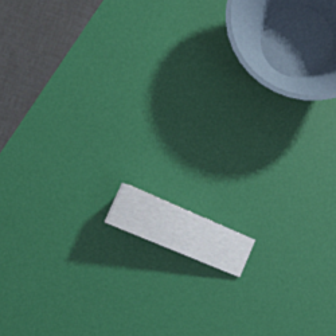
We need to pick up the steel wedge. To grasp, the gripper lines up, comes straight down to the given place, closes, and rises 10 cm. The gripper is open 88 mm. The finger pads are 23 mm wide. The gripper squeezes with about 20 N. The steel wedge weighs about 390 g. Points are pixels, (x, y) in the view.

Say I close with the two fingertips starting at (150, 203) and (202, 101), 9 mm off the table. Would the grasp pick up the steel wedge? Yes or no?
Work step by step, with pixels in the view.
Way in: a finger hits the steel wedge at (126, 209).
Answer: No
